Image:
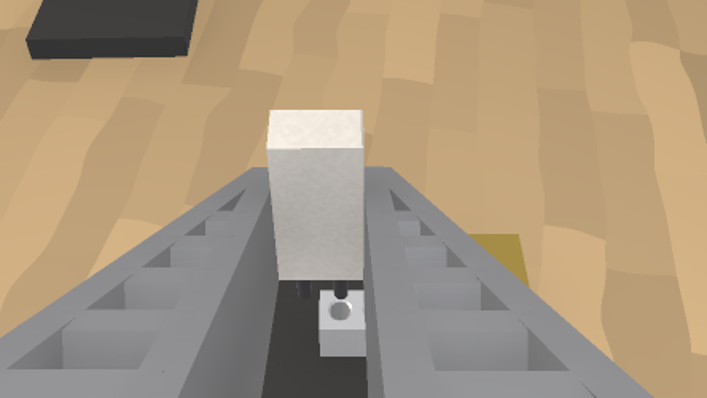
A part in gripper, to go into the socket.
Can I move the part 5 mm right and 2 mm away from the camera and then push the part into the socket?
Yes. It's already straight, so go ahead.
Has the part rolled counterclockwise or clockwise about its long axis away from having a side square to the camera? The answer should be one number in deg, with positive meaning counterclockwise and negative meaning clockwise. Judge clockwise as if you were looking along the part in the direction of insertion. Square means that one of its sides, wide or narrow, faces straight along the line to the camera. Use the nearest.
-3
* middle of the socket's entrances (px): (357, 309)
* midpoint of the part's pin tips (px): (323, 293)
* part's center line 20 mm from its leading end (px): (319, 201)
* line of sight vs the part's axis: 33°
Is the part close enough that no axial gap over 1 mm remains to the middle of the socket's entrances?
no
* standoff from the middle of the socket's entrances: 8 mm
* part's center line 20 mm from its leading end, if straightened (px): (319, 201)
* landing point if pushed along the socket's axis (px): (324, 323)
